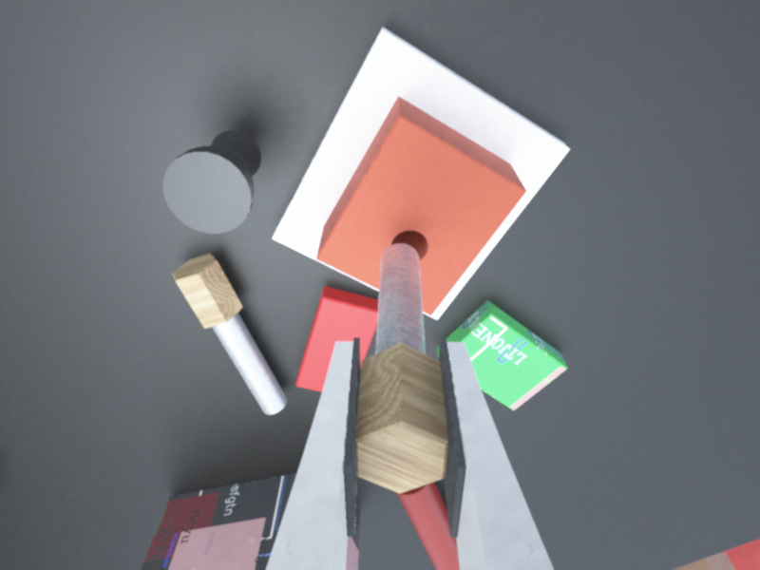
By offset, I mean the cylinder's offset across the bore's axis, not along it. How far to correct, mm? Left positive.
-3.0 mm
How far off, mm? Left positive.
3.0 mm
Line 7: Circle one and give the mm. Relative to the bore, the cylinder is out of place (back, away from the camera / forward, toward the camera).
Forward, toward the camera, 1.5 mm
